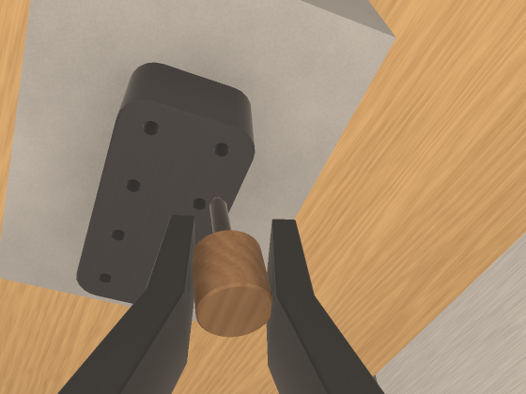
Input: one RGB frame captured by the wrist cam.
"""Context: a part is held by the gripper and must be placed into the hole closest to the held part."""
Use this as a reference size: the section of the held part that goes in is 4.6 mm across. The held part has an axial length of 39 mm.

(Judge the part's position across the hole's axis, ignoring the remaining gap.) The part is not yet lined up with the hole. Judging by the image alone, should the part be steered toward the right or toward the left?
Toward the right
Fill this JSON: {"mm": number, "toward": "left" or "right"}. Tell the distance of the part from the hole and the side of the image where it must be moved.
{"mm": 1.2, "toward": "right"}
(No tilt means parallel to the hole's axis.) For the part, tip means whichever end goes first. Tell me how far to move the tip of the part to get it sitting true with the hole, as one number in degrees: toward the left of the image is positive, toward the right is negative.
-6.2°
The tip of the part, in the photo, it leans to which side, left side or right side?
left
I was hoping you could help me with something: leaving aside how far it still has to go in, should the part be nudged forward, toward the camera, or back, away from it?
back
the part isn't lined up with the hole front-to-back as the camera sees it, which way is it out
forward, toward the camera
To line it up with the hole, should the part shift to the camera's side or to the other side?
the other side
